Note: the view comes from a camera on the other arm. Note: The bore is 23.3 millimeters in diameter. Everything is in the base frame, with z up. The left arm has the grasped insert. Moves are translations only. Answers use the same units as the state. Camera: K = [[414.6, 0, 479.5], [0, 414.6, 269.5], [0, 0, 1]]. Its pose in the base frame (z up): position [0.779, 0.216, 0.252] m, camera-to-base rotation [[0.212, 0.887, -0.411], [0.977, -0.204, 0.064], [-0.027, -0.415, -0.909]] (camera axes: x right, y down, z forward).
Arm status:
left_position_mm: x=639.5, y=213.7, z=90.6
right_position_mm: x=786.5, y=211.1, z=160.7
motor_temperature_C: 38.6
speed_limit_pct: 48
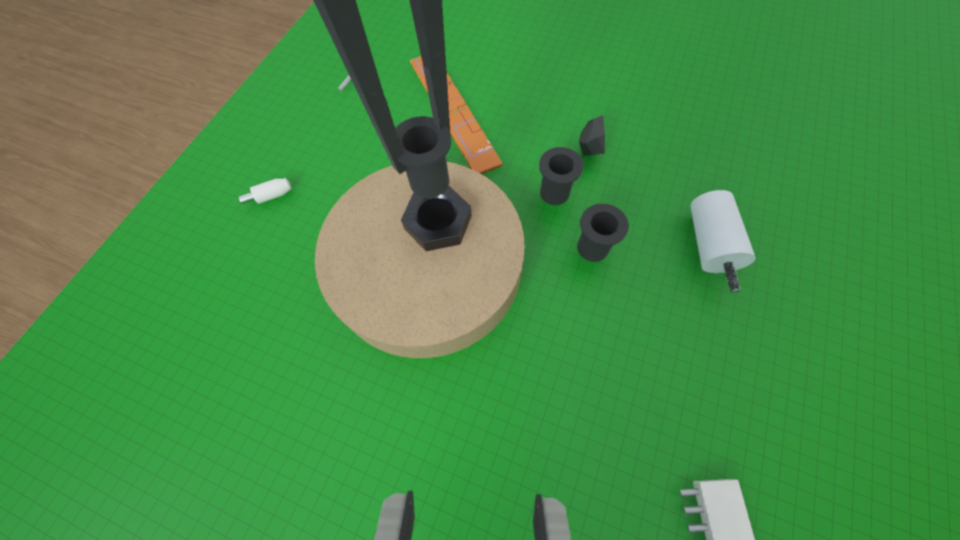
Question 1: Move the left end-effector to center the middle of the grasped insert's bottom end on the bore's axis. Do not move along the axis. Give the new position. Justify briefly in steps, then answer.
Now at x=639.5, y=213.7, z=90.6
Move by x=0.4, y=-0.4, z=0.0
x: 639.5 + 0.4 = 639.9
y: 213.7 - 0.4 = 213.3
z: 90.6 + 0.0 = 90.6
So: x=639.9, y=213.3, z=90.6
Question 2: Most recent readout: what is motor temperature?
38.6 C
